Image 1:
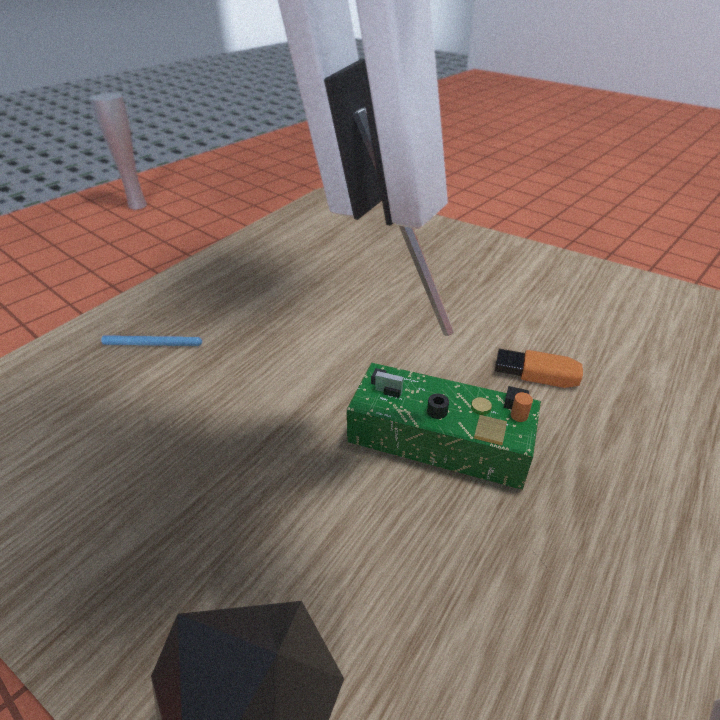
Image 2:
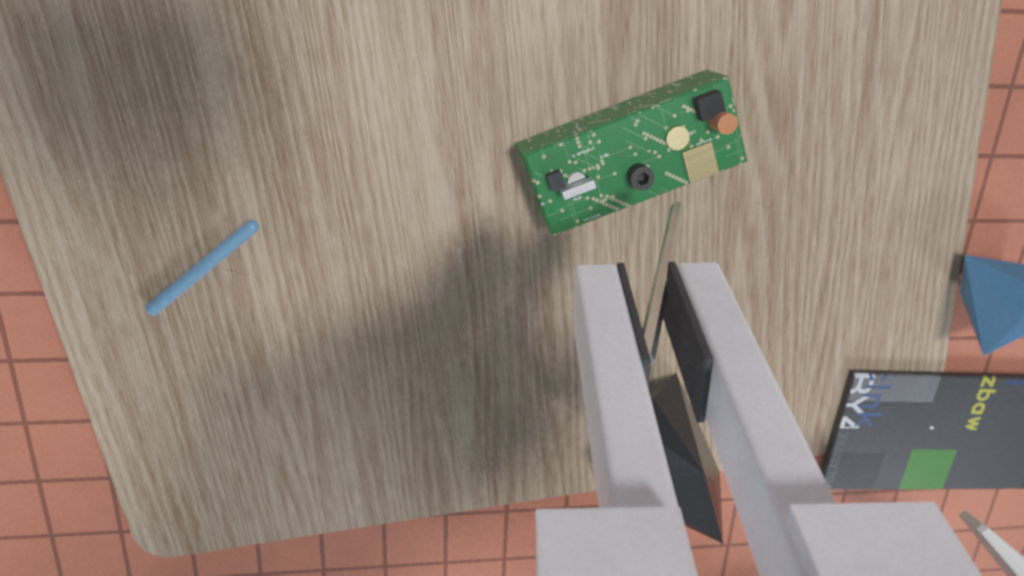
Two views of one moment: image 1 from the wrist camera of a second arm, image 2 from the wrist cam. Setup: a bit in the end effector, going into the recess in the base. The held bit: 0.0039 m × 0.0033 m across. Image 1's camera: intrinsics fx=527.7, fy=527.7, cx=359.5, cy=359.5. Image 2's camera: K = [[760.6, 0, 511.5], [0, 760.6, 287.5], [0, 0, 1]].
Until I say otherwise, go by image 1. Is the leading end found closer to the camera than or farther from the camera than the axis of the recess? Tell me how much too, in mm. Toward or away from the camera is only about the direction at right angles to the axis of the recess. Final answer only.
0.3 mm closer
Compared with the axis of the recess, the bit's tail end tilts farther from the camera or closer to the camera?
Farther
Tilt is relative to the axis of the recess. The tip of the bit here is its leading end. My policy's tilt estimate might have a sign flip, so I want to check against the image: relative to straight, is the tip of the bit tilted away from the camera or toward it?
The tip is tilted toward the camera.
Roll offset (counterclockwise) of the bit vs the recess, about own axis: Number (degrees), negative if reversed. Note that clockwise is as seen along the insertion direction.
-18
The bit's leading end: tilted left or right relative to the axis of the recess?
Right
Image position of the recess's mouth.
(438, 400)
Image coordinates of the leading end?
(449, 333)
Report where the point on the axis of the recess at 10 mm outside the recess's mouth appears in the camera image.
(441, 380)
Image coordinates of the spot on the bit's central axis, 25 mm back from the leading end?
(422, 267)
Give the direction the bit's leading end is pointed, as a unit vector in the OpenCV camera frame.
[0.41, 0.78, 0.48]
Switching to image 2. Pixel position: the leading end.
(677, 206)
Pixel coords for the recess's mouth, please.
(642, 178)
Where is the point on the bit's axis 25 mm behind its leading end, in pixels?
(668, 249)
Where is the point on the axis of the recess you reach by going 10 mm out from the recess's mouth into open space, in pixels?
(652, 187)
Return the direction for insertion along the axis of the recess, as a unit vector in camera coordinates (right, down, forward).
[-0.13, -0.38, 0.91]
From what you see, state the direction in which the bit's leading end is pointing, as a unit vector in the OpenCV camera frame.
[0.27, -0.51, 0.82]
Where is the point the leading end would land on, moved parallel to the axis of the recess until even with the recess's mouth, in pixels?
(645, 178)
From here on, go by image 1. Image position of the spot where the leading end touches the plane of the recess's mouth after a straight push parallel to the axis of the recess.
(440, 401)
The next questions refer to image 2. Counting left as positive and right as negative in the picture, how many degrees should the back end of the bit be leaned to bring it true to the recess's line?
-23°
